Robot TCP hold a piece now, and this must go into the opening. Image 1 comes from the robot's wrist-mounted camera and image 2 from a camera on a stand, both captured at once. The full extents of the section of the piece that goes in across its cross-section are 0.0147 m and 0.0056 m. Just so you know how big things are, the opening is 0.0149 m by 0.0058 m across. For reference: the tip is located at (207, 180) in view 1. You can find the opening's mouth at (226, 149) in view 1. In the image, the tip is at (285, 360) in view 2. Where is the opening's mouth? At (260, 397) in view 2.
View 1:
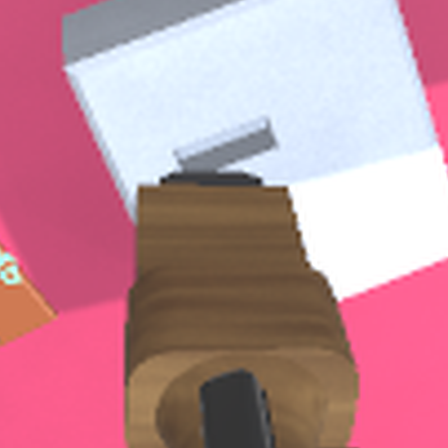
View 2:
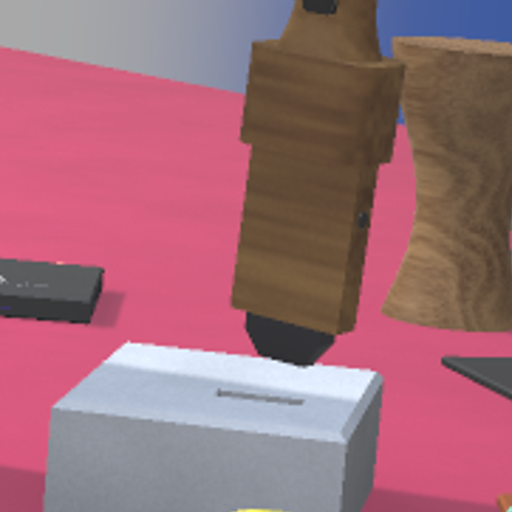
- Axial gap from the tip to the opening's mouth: 6.9 mm
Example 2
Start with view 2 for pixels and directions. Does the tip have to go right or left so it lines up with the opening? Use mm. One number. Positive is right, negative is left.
-3.8
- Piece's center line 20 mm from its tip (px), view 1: (218, 251)
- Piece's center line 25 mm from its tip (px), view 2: (305, 218)
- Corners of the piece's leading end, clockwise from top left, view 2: (258, 355), (268, 353), (313, 365), (303, 368)
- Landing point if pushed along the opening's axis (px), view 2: (282, 399)
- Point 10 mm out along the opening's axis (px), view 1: (236, 181)
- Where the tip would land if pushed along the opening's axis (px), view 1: (201, 158)
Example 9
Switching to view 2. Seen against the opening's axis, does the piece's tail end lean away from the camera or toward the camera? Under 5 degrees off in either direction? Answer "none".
none
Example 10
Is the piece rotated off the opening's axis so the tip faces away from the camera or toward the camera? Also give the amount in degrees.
3 degrees away
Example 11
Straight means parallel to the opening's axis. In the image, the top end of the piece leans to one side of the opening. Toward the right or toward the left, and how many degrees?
Toward the right, 3°
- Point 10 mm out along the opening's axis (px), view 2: (265, 340)
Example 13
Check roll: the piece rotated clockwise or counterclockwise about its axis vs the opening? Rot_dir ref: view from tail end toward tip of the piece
Clockwise
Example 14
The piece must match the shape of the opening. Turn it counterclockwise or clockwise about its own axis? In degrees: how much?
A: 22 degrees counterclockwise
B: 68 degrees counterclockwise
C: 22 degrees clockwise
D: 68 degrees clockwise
A
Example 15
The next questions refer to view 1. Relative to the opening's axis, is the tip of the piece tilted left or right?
Right
